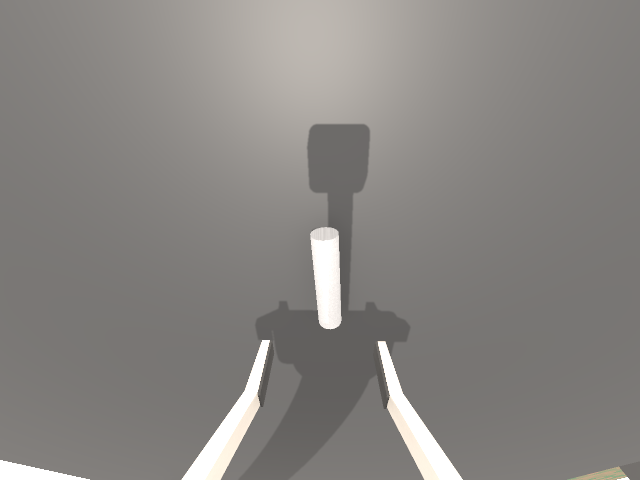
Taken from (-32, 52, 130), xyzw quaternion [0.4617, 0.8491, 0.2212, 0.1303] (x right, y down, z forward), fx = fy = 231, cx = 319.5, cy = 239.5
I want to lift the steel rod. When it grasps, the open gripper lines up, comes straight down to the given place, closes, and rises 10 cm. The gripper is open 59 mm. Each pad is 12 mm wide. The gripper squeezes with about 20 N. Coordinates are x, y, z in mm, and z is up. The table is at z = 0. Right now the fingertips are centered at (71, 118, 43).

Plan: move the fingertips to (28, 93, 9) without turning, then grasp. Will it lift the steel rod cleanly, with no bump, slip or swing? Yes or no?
Yes

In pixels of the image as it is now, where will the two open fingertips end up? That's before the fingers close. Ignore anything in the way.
(279, 243) and (376, 244)

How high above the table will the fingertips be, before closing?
9 mm
